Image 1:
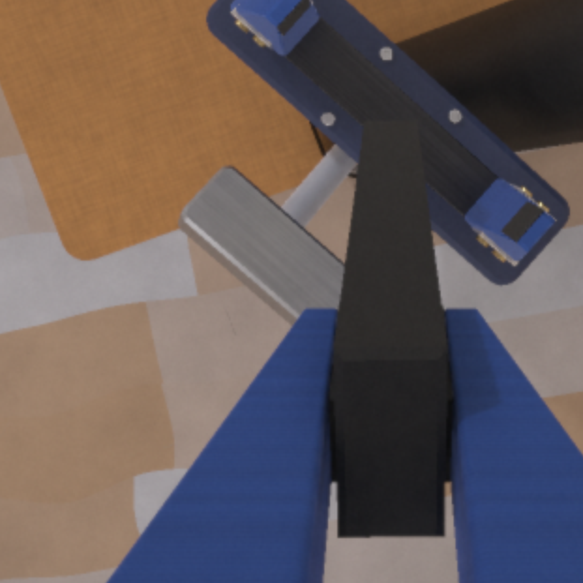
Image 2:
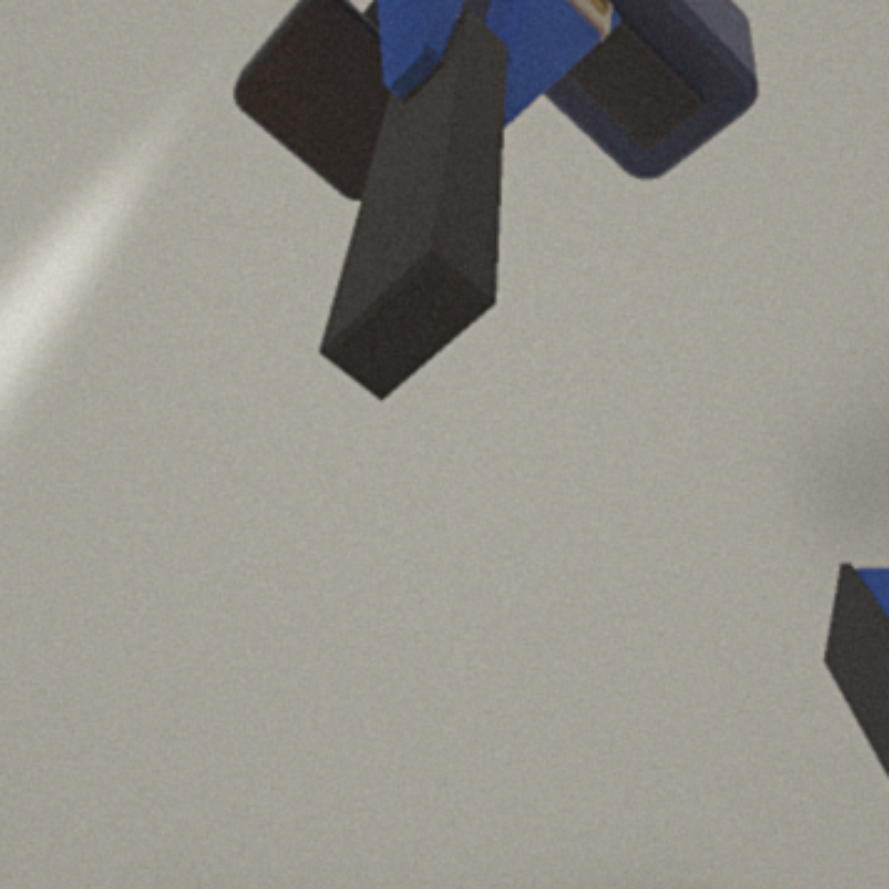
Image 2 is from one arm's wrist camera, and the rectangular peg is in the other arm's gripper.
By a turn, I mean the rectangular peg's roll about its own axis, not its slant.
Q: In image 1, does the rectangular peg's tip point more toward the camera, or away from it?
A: Away
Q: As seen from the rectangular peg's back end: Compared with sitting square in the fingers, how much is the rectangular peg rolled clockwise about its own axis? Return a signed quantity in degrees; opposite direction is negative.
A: 0
